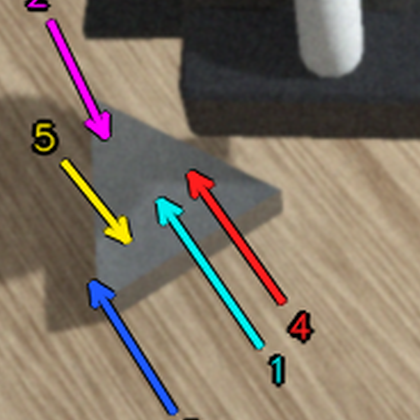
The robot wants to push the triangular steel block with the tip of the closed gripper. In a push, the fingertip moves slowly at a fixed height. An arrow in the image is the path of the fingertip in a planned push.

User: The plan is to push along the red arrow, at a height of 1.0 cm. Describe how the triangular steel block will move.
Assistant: It slides, and turns counterclockwise by about 40° (seen from above).

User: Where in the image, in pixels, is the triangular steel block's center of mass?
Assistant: [159, 203]

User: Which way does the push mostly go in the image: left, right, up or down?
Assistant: up

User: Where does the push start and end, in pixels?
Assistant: From [281, 301] to [191, 175]
